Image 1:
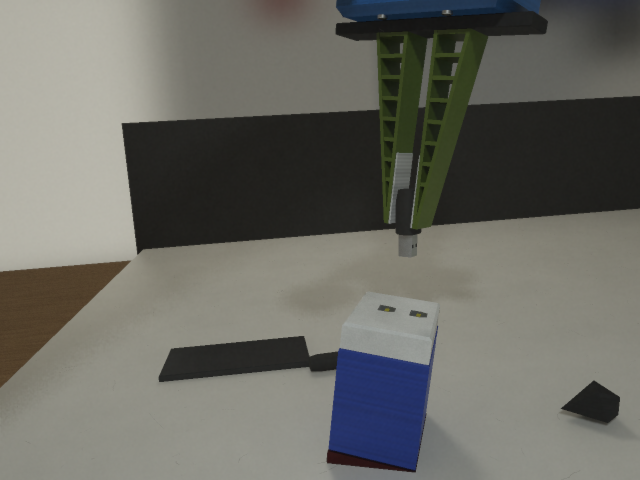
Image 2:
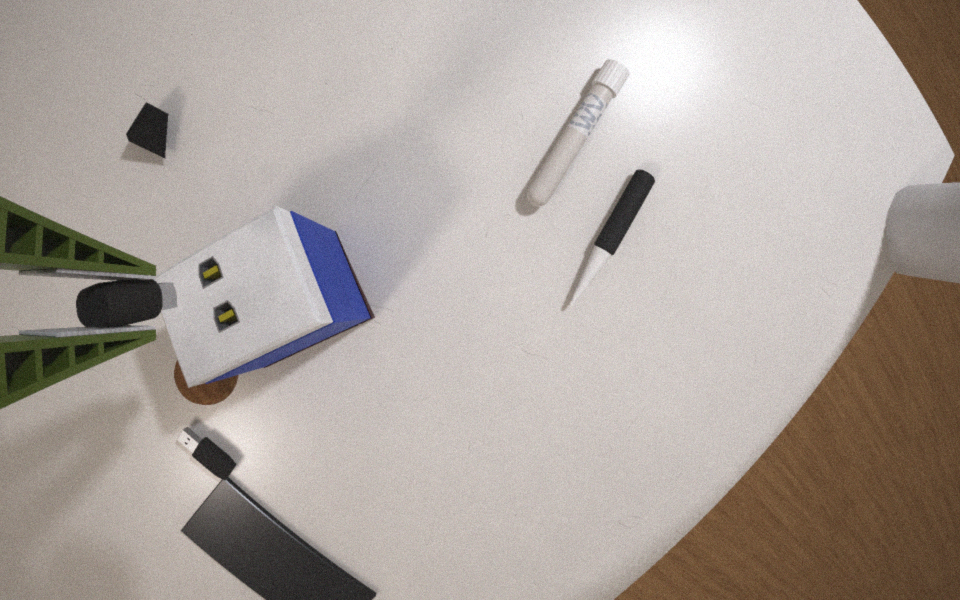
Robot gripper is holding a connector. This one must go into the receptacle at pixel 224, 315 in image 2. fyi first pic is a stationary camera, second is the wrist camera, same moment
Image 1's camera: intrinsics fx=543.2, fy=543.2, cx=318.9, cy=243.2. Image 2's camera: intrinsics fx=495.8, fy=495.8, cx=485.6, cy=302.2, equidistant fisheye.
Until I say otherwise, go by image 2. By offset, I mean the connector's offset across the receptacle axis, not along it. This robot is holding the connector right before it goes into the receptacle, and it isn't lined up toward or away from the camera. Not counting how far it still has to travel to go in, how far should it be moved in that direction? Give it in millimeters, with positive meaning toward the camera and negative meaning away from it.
+3 mm
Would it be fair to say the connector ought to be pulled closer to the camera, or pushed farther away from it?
pulled
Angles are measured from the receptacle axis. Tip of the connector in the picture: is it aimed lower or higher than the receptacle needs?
higher
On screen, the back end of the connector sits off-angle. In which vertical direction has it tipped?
Down
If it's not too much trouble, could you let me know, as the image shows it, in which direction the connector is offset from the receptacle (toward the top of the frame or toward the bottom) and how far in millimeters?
Toward the top of the frame, 7 mm
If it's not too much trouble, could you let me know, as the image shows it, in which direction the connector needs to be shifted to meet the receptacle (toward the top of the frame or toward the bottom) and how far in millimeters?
Toward the bottom of the frame, 7 mm
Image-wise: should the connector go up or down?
Down
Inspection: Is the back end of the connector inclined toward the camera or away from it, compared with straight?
The back end is inclined 2° toward the camera.
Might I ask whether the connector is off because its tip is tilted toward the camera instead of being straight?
No
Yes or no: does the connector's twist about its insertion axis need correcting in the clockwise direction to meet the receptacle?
No
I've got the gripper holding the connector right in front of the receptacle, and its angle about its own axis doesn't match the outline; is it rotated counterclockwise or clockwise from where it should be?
It's rotated 24° clockwise from where it should be.
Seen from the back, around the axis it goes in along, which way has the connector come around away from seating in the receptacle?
Clockwise
